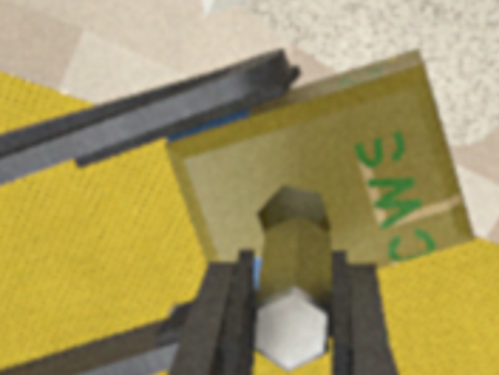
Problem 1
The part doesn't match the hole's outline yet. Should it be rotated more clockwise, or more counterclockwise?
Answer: It should be rotated more counterclockwise.

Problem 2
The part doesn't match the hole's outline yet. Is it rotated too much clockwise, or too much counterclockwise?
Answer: It's rotated too much clockwise.

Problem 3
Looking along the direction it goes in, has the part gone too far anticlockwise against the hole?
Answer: No

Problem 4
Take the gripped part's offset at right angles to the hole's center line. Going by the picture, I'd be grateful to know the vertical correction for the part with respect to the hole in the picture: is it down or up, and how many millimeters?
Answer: Up, 2 mm

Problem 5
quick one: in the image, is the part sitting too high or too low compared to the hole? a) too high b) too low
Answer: b

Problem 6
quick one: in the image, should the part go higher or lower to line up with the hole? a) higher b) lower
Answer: a
